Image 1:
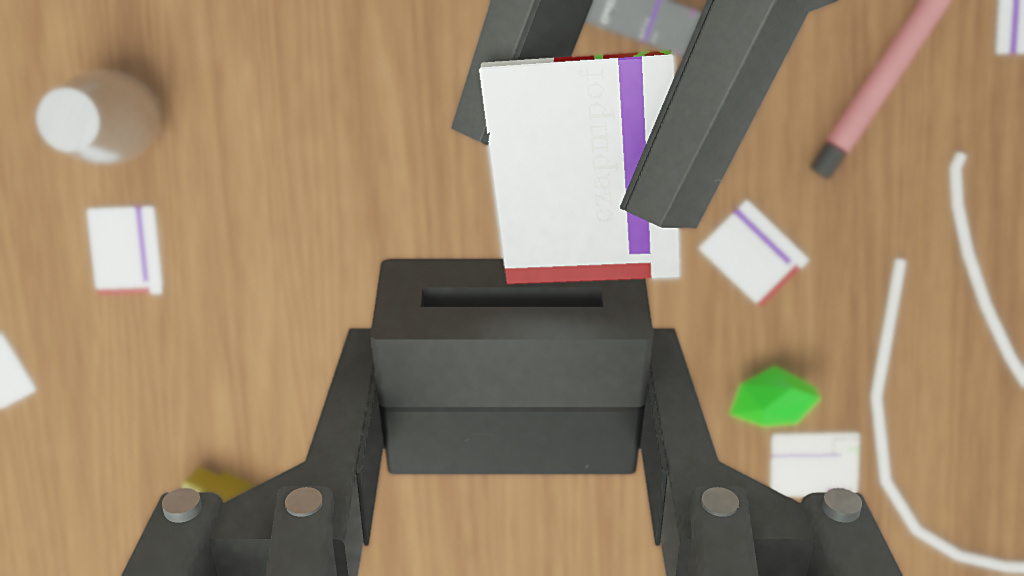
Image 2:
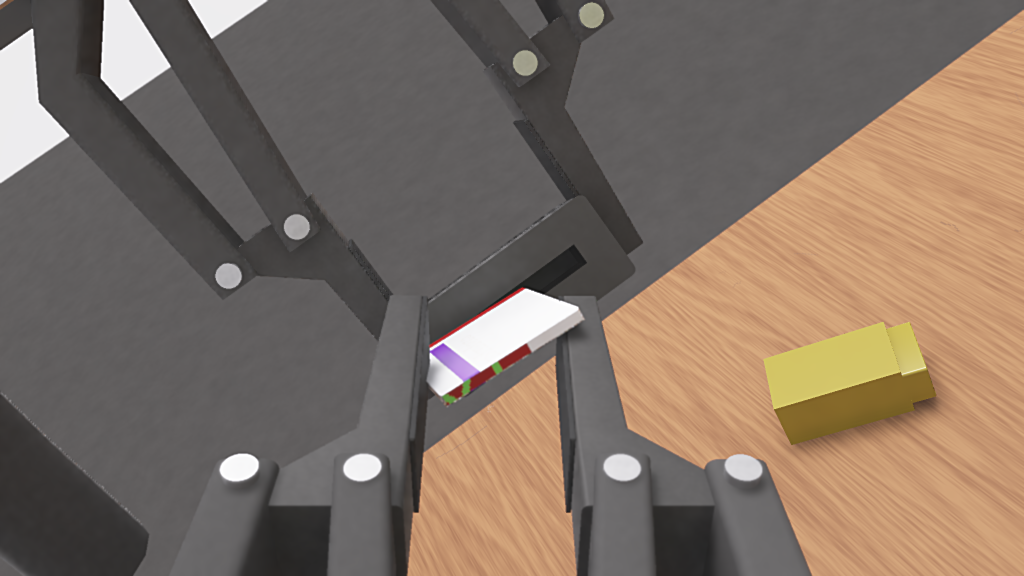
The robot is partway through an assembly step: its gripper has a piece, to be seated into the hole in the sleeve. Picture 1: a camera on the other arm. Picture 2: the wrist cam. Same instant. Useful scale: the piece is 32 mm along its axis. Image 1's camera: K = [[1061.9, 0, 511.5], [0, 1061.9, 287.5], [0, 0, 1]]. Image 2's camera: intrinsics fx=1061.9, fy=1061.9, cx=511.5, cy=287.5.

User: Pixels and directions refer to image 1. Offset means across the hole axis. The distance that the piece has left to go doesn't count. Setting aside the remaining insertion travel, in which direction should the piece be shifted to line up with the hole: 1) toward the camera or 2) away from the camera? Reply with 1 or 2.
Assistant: 2
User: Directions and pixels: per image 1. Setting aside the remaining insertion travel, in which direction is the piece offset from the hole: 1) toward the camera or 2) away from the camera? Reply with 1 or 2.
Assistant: 1
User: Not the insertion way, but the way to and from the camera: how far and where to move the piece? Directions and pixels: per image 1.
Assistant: 0.9 mm farther from the camera
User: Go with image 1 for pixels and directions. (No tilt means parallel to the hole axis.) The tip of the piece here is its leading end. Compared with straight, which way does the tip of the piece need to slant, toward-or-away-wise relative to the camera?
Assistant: Away from the camera
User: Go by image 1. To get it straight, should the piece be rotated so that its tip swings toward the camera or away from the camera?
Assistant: Away from the camera
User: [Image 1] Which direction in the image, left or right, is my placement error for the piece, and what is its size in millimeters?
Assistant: Right, 11.4 mm
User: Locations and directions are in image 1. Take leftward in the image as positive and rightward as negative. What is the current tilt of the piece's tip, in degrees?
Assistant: -7°
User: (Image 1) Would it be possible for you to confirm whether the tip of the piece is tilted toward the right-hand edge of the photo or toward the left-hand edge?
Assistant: It is tilted toward the right-hand edge.
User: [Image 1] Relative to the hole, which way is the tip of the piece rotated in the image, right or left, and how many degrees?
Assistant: Right, 7 degrees
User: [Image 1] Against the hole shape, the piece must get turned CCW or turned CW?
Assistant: CCW
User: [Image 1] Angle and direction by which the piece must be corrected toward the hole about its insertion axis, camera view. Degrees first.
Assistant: 5° counterclockwise
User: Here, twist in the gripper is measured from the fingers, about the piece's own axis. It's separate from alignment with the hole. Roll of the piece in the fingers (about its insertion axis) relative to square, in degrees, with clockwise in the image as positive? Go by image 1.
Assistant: -30°
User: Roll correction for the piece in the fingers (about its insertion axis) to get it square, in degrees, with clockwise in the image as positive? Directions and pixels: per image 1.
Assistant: 30°
